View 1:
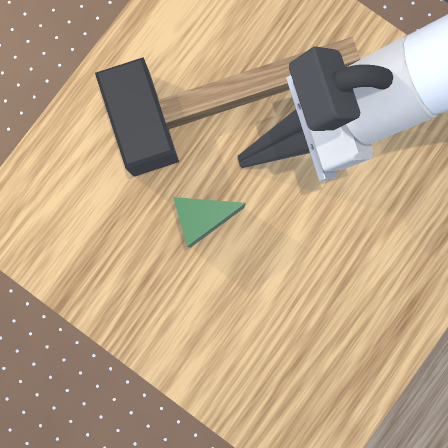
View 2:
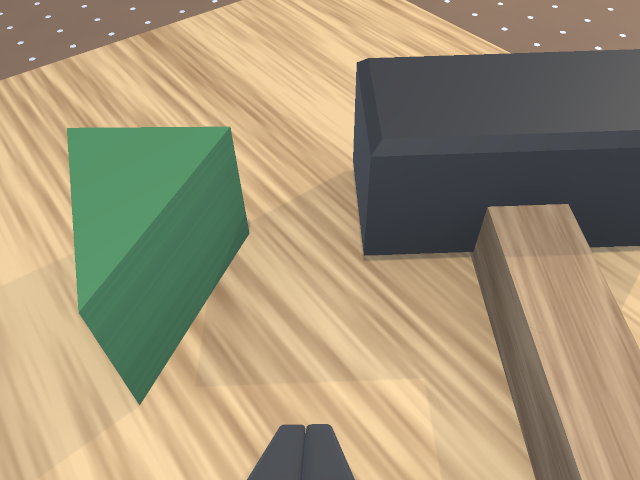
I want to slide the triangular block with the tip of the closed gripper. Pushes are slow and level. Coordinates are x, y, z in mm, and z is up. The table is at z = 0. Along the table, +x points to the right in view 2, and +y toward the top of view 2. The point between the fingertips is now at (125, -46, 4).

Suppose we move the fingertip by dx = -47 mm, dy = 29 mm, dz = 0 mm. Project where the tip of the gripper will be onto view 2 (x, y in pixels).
(132, 324)

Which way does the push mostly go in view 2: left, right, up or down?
left

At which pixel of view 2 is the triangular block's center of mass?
(152, 234)

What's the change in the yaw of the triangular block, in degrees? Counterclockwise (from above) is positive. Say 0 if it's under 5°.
-28

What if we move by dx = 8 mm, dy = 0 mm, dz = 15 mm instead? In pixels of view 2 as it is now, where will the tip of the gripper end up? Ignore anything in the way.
(340, 403)

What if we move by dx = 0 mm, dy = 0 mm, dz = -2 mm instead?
(306, 437)
